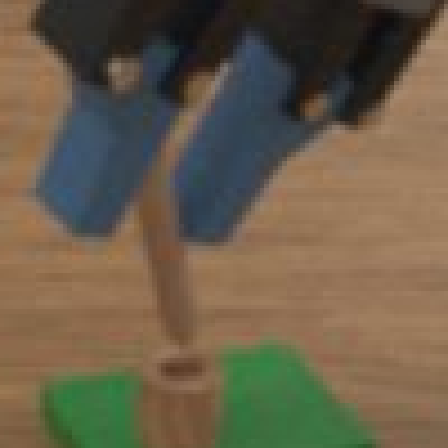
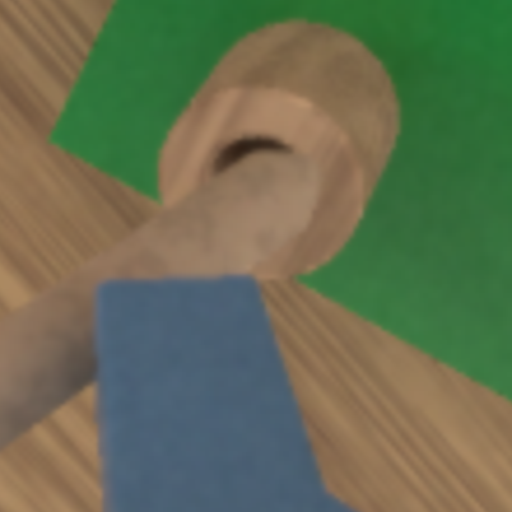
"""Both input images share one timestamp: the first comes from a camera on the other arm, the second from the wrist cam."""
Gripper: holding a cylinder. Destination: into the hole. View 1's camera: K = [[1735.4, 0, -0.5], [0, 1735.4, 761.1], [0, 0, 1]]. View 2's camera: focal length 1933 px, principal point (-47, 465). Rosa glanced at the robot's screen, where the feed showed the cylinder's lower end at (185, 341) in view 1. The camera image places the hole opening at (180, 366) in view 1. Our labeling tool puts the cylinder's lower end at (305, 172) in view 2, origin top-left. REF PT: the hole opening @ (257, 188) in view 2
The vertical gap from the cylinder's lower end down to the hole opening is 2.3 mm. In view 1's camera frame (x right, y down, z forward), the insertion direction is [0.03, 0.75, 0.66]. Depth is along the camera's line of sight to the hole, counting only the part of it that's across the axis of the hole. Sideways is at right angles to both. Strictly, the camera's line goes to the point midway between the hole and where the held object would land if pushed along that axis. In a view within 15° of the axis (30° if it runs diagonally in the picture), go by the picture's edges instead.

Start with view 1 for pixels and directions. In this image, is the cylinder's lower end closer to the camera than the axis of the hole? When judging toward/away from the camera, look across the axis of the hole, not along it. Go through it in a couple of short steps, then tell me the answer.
View 1: tip at (185, 341), hole at (180, 366)
View 2: tip at (305, 172), hole at (257, 188)
Let g be the gap along the axis, d the offset away from view 1's camera, and s the offset to the right in view 1
s ≈ 0.6 mm
In view 1 it looks 4.1 mm out along the axis: 0.88 g + 0.47 d = 4.1
In view 2 it looks -2.5 mm out along the axis: 0.45 g - 0.83 d + 0.34 s = -2.5
Solving: g = 2.3 mm, d = 4.5 mm
Answer: No

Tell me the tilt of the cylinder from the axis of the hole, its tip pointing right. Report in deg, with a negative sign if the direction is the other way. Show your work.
Tip at (185, 341)
30 mm back along its center line: (155, 205)
If it were straight, that would be at (194, 165)
The difference has a component of 36.3 px left
At about 6.53 px/mm, that's 36.3 / 6.53 = 5.6 mm
Its rear end leans asin(5.6 / 30) = 11° that way, so its tip points right
Answer: 11

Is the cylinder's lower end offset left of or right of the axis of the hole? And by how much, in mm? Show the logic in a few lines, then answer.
Tip at (185, 341), hole at (180, 366)
Gap along the axis ≈ 2.3 mm
Pushed straight in, it lands at (184, 354)
Its miss has a component of 3.3 px right
Scale that way ≈ 6.03 px/mm
Offset = 3.3 / 6.03 = 0.5 mm
Answer: Right, 0.5 mm

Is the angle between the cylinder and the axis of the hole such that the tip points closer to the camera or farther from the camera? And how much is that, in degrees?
Farther, 20 deg

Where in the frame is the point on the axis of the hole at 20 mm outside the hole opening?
(186, 252)

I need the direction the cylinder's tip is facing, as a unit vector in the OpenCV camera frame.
[0.24, 0.49, 0.84]

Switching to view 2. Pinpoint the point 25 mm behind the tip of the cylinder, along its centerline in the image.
(62, 341)

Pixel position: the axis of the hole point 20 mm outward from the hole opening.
(179, 319)

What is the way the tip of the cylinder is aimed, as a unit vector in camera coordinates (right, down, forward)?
[0.67, -0.48, 0.56]

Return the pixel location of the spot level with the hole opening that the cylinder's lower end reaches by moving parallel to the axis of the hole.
(312, 158)

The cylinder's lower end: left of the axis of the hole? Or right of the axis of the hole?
Right

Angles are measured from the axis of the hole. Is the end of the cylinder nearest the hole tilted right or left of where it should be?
right

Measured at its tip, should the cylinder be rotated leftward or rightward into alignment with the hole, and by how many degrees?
Leftward, 18°
